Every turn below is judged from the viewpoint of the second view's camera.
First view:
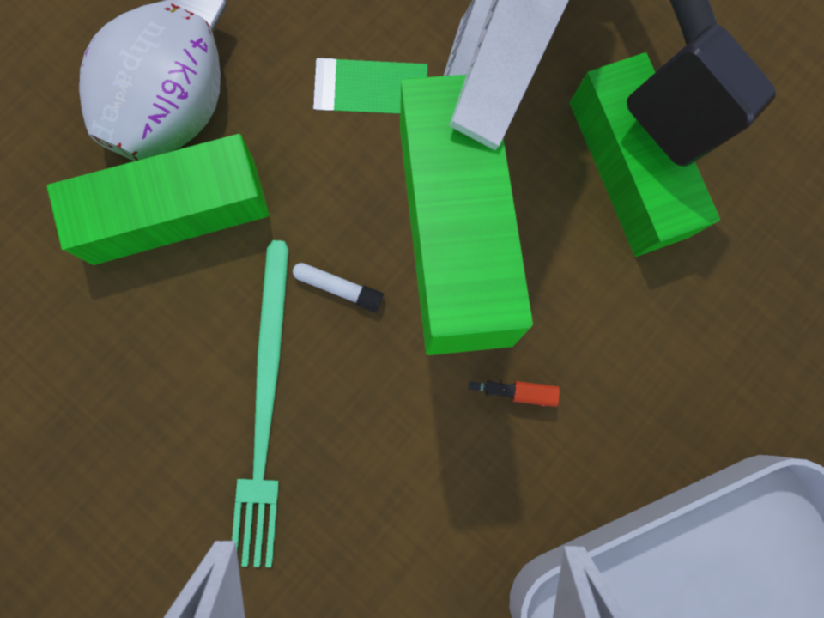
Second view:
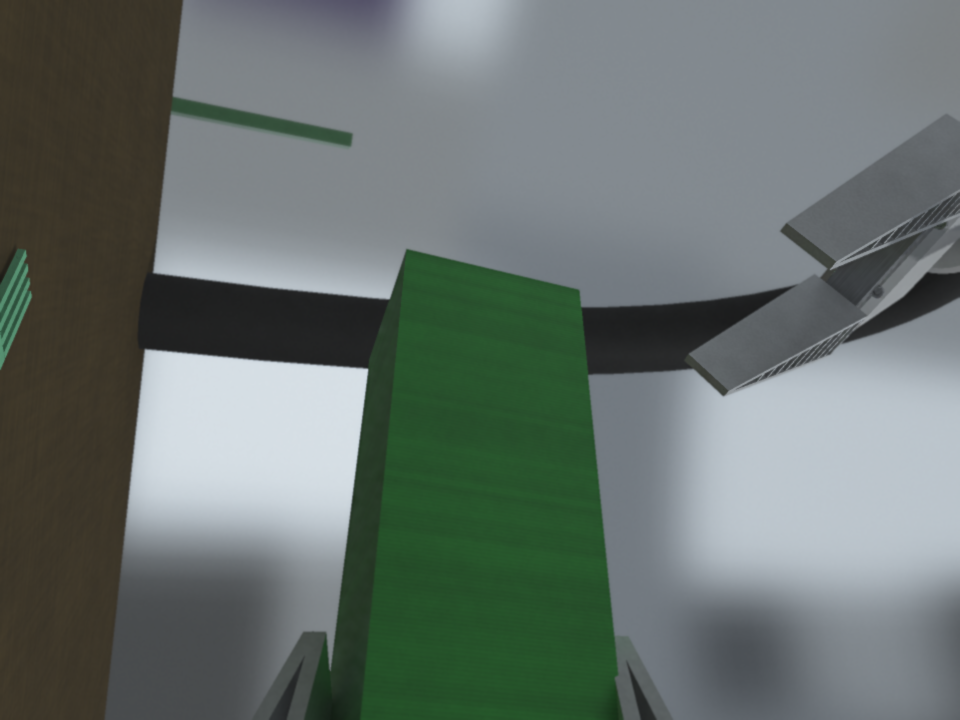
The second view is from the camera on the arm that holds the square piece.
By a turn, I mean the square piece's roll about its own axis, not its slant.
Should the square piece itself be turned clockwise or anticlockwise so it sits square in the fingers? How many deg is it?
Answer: 17 deg anticlockwise
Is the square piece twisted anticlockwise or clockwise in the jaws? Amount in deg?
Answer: 17 deg clockwise
